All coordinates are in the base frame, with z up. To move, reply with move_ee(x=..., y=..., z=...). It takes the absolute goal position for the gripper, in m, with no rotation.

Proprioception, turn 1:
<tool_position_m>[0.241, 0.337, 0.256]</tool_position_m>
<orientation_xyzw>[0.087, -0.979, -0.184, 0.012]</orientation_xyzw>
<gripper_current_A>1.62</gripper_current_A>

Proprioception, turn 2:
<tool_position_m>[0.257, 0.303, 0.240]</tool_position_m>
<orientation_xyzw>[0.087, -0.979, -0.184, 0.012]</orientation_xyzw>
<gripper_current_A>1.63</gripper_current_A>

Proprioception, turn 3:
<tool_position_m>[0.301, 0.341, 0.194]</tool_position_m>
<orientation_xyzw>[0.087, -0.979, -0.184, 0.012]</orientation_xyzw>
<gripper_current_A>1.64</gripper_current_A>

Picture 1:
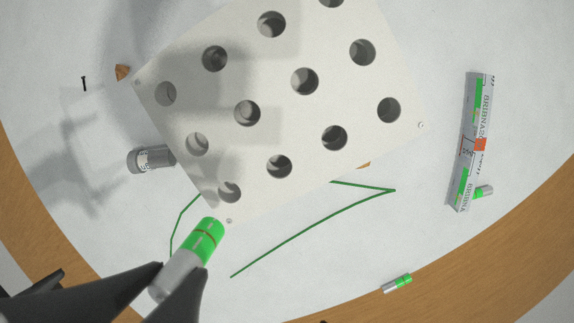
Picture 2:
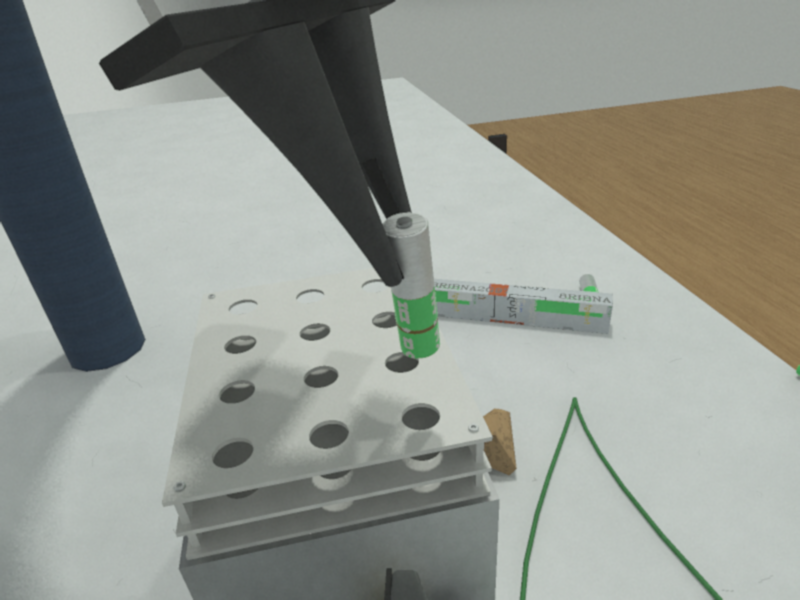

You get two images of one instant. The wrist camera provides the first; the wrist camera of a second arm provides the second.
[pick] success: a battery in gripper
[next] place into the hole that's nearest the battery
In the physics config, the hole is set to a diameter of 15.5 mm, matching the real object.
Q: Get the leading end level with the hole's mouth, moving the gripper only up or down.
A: move_ee(x=0.301, y=0.341, z=0.158)

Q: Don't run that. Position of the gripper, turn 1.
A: [0.241, 0.337, 0.256]

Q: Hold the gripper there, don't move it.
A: move_ee(x=0.301, y=0.341, z=0.194)
